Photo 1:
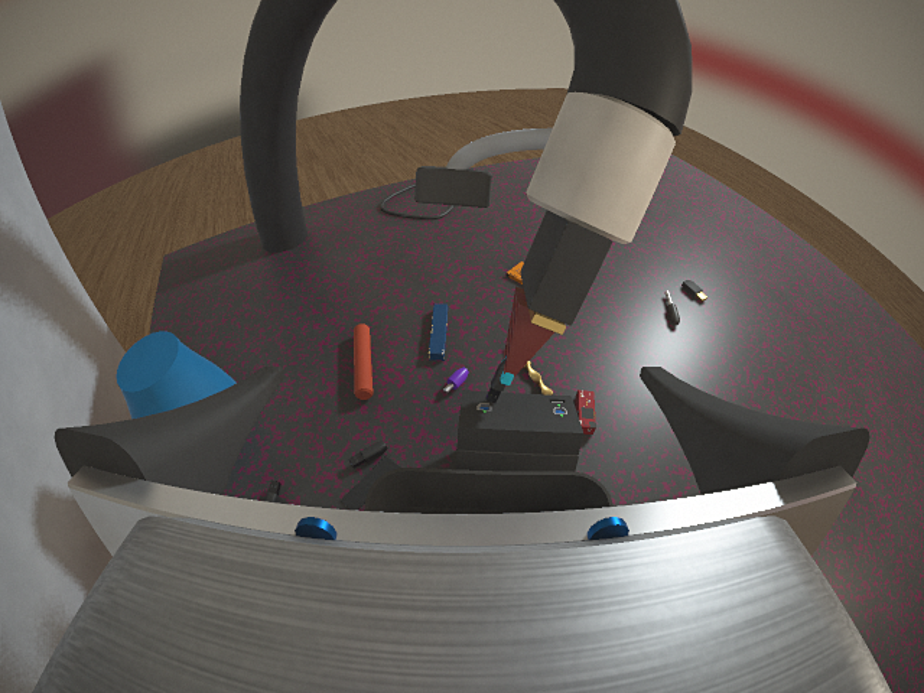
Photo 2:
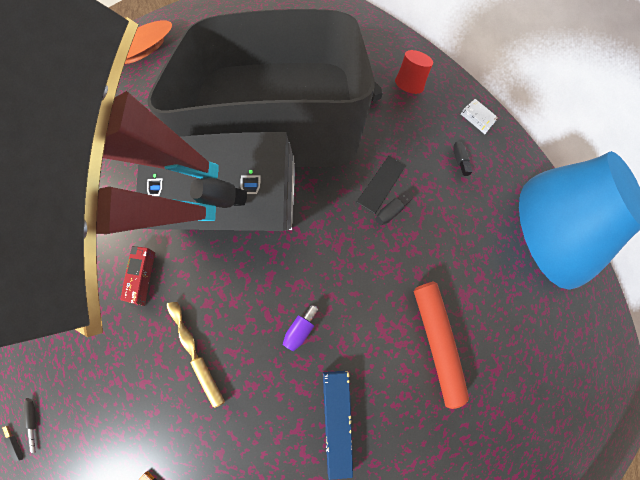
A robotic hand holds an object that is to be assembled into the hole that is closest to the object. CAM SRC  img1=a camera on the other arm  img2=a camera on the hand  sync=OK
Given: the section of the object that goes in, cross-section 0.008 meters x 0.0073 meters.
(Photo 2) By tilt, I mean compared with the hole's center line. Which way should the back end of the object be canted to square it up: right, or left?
It should be canted right.
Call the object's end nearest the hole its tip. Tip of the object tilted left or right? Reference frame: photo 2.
Right
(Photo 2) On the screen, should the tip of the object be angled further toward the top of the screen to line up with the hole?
Yes
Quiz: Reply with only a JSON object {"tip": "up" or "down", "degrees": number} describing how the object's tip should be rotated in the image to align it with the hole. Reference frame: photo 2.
{"tip": "up", "degrees": 3.1}
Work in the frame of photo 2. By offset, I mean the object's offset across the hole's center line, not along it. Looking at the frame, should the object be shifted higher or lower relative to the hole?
Higher
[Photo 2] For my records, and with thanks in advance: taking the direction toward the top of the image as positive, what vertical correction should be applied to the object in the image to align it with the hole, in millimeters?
+7 mm
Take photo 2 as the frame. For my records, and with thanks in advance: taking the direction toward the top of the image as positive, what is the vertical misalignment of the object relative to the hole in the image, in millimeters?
-7 mm
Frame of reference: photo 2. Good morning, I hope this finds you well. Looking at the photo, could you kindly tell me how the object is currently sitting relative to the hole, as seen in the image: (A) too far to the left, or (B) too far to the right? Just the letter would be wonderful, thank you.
A
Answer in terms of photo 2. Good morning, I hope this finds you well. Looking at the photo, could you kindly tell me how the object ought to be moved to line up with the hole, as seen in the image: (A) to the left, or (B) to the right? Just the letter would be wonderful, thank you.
B
